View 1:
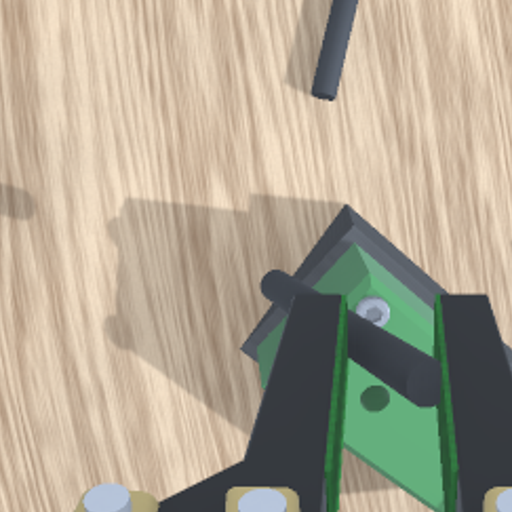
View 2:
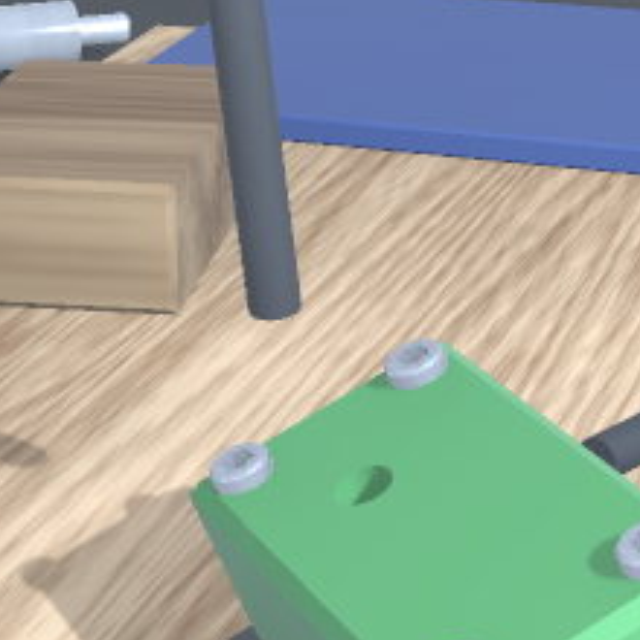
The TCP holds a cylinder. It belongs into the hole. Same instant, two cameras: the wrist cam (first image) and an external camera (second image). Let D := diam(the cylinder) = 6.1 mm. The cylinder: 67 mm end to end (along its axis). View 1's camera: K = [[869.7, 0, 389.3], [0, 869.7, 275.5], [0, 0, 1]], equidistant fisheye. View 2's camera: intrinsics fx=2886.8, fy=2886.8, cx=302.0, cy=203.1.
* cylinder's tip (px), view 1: (275, 285)
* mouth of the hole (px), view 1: (375, 398)
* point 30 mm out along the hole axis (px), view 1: (403, 474)
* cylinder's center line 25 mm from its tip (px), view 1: (317, 312)
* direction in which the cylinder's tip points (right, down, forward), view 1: [-0.40, -0.17, 0.90]
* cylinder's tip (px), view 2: (275, 308)
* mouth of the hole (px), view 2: (363, 485)
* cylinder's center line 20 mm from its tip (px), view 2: (254, 147)
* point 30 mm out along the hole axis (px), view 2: (254, 247)
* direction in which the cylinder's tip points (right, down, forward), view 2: [0.11, 0.91, 0.41]
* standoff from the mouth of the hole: 4.9 mm
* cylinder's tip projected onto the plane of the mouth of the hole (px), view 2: (290, 343)
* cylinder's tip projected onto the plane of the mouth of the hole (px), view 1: (274, 276)
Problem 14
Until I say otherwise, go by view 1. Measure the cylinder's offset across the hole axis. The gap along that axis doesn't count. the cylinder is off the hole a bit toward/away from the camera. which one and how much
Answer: toward, 32.8 mm
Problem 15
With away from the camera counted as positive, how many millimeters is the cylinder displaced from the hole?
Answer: -32.8 mm
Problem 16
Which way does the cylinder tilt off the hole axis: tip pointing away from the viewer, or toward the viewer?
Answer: away
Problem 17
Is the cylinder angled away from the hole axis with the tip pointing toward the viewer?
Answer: no
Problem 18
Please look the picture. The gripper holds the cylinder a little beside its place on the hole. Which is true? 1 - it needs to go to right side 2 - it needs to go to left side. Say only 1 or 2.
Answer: 1
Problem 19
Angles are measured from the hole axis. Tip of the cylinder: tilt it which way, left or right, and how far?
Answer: 14° to the right
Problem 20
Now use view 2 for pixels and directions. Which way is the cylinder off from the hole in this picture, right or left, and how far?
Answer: Left, 0.8 mm
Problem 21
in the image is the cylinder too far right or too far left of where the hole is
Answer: too far left
